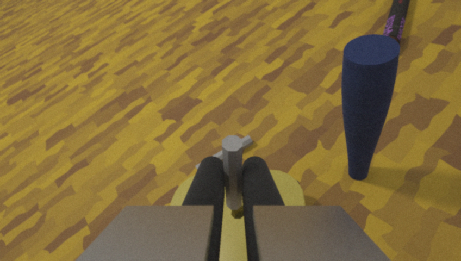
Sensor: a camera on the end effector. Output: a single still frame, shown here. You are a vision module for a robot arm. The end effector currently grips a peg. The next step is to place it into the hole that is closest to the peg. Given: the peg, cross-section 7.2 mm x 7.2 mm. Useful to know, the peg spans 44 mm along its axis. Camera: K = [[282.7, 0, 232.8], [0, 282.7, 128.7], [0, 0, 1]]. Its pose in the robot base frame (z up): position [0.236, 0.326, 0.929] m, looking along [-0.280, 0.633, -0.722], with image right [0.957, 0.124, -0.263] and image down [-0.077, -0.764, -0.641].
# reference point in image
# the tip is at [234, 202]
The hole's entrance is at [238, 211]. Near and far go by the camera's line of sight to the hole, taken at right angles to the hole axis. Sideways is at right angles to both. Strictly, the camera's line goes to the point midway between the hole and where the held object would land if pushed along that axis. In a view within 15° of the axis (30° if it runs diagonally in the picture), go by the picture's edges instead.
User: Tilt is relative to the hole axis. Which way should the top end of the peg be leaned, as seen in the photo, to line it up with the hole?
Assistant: Left
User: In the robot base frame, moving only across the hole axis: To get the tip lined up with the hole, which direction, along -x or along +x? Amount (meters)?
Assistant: 0.003 m -x
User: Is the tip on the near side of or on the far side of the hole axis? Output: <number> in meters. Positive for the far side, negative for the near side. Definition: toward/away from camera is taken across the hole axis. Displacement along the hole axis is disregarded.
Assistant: -0.005
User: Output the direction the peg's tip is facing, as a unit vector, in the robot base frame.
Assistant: [-0.24, -0.05, -0.97]
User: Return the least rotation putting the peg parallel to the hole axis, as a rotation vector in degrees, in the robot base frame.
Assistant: [3, -14, 0]
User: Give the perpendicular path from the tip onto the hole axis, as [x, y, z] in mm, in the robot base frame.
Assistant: [-3.2, 3.9, 0.0]
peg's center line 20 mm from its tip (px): [233, 179]
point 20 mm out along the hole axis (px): [227, 193]
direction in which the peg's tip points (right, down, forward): [0.02, 0.68, 0.74]
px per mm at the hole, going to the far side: 1.7
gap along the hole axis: 0.019 m
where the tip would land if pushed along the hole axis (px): [243, 218]
